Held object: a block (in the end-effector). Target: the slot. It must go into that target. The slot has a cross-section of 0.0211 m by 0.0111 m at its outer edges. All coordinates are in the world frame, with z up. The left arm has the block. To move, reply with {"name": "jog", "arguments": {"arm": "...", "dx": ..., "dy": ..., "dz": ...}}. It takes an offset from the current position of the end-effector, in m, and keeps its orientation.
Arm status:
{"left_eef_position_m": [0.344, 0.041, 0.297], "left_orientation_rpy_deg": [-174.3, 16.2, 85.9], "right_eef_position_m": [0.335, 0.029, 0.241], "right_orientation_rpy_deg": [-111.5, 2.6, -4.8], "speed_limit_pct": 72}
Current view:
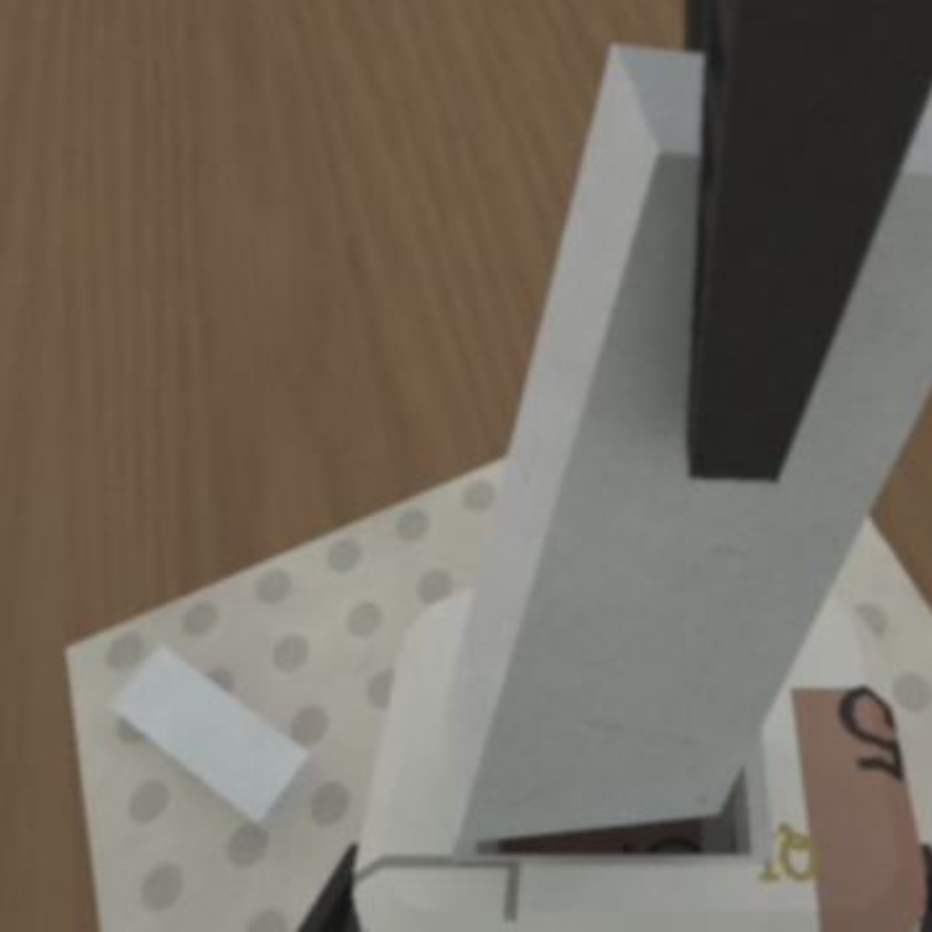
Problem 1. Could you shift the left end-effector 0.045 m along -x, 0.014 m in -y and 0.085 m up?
{"name": "jog", "arguments": {"arm": "left", "dx": -0.045, "dy": -0.014, "dz": 0.085}}
